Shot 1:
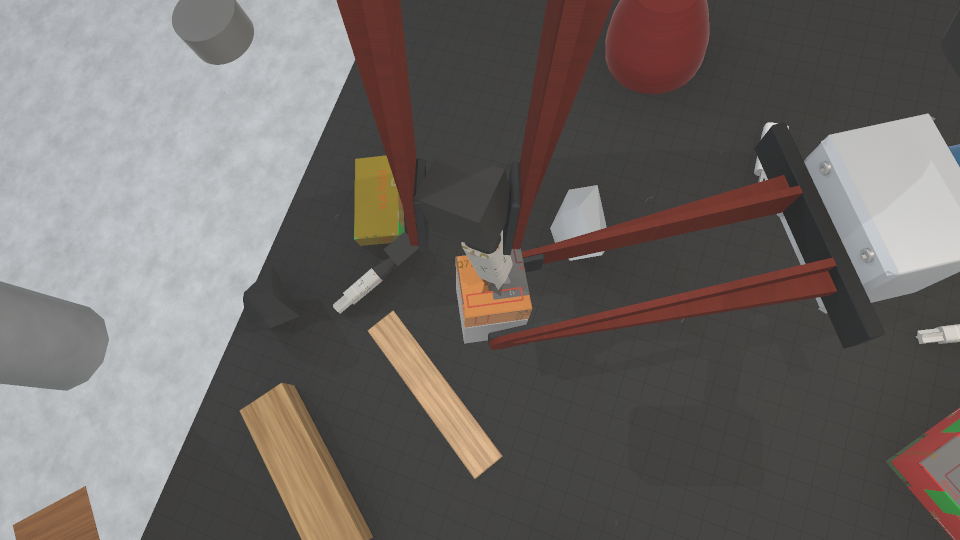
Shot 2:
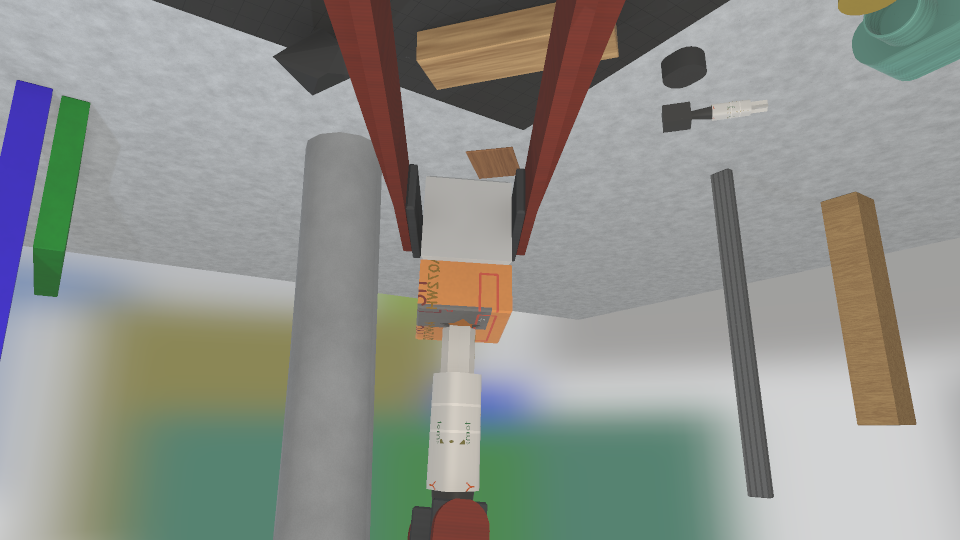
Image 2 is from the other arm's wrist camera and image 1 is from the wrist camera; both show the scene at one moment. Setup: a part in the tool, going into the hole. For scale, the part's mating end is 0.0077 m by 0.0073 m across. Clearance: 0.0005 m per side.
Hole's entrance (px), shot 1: (493, 282)
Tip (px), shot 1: (499, 278)
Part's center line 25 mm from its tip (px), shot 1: (488, 252)
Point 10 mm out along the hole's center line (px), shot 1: (495, 271)
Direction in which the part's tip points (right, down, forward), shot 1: [0.16, 0.31, 0.94]
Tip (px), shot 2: (459, 327)
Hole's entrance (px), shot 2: (460, 327)
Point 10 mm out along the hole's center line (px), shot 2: (459, 368)
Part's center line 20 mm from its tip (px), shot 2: (455, 415)
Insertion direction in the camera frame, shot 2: [0.02, -0.90, 0.43]
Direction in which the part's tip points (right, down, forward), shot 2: [0.03, -0.97, 0.26]
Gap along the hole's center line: 0.9 mm
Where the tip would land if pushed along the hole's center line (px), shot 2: (459, 324)
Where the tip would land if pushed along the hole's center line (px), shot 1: (499, 279)

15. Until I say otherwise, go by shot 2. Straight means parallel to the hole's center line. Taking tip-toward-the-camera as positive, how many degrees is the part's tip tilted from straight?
11.0 degrees

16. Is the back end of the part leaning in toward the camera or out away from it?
away

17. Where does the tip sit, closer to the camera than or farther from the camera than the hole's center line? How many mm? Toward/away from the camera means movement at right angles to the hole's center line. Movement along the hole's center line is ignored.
2.0 mm closer

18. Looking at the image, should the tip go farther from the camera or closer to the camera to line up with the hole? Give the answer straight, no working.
Farther

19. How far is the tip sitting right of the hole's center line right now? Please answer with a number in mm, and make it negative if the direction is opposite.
-0.4

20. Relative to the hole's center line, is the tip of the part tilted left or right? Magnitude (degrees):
0.5° right
